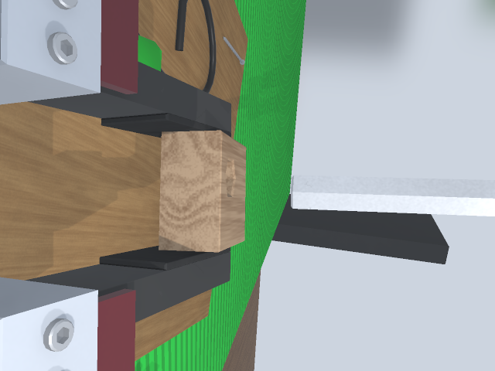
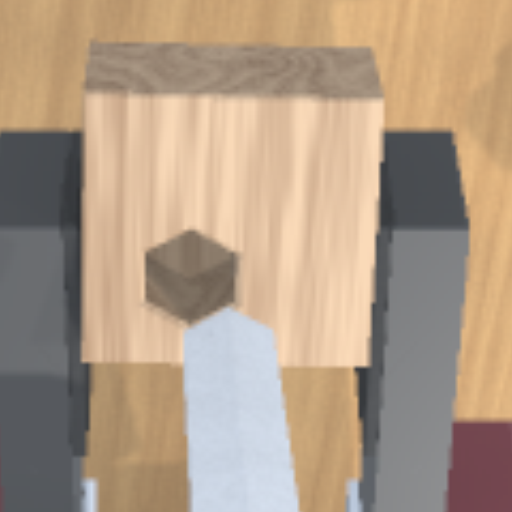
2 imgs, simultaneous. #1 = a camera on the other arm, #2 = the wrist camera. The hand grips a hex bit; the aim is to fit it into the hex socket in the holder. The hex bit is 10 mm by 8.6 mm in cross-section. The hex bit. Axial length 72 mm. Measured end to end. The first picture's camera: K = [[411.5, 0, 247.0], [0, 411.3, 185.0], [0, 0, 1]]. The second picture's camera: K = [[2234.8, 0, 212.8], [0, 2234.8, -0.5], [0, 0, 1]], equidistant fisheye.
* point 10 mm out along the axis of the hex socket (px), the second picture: (190, 321)
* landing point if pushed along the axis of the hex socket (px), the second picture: (225, 280)
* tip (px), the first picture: (291, 191)
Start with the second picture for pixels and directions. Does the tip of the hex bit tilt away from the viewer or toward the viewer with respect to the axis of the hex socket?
away
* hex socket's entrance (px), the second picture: (190, 279)
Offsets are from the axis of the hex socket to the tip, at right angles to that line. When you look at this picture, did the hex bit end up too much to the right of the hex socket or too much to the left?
right
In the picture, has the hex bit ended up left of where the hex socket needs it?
No
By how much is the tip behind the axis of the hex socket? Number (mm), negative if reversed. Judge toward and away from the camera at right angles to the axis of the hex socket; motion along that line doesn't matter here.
0.2
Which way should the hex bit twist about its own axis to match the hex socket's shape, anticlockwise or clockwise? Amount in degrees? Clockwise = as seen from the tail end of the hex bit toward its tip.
clockwise, 2°
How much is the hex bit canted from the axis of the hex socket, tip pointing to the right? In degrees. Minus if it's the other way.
-1
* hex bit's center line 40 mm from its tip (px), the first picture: (454, 196)
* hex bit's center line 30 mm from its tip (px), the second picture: (242, 500)
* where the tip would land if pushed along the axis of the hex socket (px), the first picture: (230, 191)
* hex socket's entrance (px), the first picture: (230, 177)
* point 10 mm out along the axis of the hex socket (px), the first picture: (267, 177)
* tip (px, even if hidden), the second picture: (228, 352)
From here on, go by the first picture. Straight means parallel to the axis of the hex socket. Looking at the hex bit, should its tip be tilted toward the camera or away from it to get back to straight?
away
